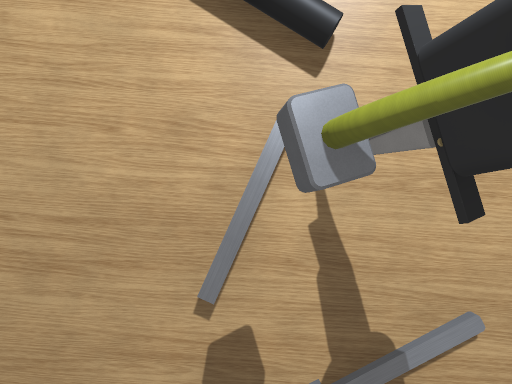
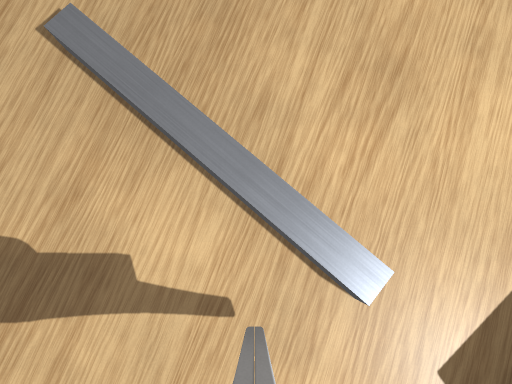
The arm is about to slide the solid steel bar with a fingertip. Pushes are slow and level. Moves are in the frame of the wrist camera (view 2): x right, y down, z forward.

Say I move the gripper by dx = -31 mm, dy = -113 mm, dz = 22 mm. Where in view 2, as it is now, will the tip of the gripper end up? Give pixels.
[188, 73]

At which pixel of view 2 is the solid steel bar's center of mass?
[207, 145]

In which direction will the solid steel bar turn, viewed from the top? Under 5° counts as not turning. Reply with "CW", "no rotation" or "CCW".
no rotation

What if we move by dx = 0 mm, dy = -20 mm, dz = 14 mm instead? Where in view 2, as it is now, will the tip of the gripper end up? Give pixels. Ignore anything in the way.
[254, 273]

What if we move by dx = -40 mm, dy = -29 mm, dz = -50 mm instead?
[80, 313]
